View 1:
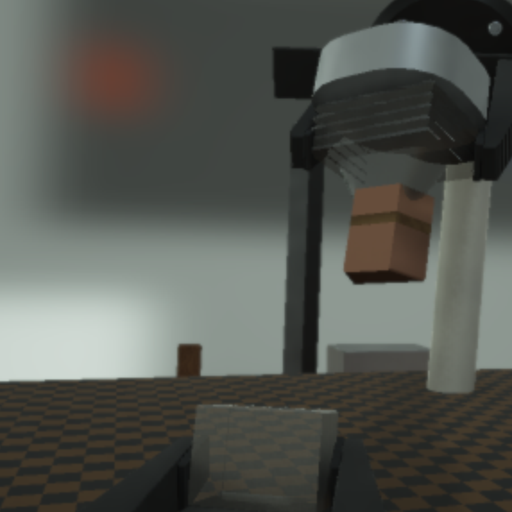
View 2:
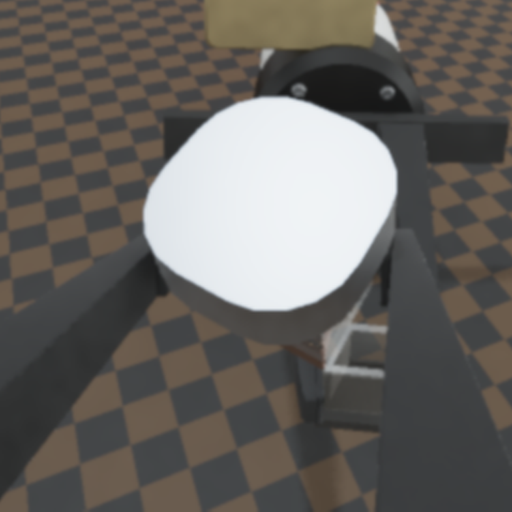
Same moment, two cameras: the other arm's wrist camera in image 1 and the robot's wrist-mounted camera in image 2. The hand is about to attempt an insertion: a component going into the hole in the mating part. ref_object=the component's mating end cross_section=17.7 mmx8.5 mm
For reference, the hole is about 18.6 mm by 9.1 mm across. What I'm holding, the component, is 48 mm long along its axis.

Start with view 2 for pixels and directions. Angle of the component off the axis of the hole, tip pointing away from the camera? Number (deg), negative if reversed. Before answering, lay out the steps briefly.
Tip at [297, 331]
30 mm back along its center line: [283, 251]
If it were straight, that would be at [298, 234]
The difference has a component of 16.7 px towards the camera
At about 4.88 px/mm, that's 16.7 / 4.88 = 3.4 mm
Its tail end leans asin(3.4 / 30) = 7° that way, so its tip points away from the camera
Final answer: 7

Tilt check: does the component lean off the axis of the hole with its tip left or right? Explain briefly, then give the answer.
Tip at [297, 331]
30 mm back along its center line: [283, 251]
If it were straight, that would be at [298, 234]
The difference has a component of 12.6 px left
At about 5.79 px/mm, that's 12.6 / 5.79 = 2.2 mm
Its tail end leans asin(2.2 / 30) = 4° that way, so its tip points right
Final answer: Right

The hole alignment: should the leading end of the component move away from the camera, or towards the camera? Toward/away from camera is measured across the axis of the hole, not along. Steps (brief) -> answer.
View 2: tip at [297, 331], hole at [374, 350]
View 1: tip at [376, 277], hole at [270, 407]
Let g be the gap along the axis, d the offset away from view 2's camera, and s the offset to the right in view 2
s ≈ -16.7 mm
In view 2 it looks 1.5 mm out along the axis: 0.5 g + 0.86 d + 0.08 s = 1.5
In view 1 it looks 26.3 mm out along the axis: 1.0 g - 0.02 d = 26.3
Solving: g = 26.1 mm, d = -11.9 mm
Final answer: Away

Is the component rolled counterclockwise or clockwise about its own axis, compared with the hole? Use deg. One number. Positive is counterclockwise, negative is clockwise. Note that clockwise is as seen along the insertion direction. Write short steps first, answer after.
Across its tip, its midline runs from [263, 313] to [332, 350]
Matched to the hole, that would run from [257, 329] to [337, 334]
So it's rolled about 24° clockwise
Final answer: -24
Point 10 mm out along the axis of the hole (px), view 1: [274, 350]
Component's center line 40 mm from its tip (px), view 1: [400, 104]
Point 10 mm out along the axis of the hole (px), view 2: [377, 325]
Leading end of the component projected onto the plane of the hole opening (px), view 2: [296, 399]
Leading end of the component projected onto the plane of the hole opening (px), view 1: [370, 411]
